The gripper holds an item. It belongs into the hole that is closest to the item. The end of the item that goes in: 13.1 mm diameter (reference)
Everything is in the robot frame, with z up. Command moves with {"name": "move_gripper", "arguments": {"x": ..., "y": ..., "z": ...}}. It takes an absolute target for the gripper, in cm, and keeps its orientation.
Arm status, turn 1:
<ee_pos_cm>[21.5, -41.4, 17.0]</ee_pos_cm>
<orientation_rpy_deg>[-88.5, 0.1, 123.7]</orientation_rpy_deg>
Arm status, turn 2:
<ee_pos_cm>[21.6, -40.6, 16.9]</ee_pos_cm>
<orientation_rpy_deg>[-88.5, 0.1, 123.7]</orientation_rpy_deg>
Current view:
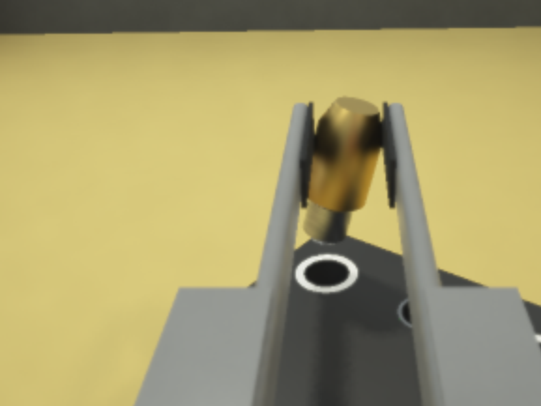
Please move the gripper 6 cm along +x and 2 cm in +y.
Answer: {"name": "move_gripper", "arguments": {"x": 27.6, "y": -38.6, "z": 16.9}}
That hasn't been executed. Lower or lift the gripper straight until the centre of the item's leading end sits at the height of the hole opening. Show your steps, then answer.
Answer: Now at [21.6, -40.6, 16.9]
Move by [0.0, 0.0, -1.3]
x: 21.6 + 0.0 = 21.6
y: -40.6 + 0.0 = -40.6
z: 16.9 - 1.3 = 15.6
=> {"name": "move_gripper", "arguments": {"x": 21.6, "y": -40.6, "z": 15.6}}
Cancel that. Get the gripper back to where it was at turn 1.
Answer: {"name": "move_gripper", "arguments": {"x": 21.5, "y": -41.4, "z": 17.0}}
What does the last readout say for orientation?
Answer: [-88.5, 0.1, 123.7]
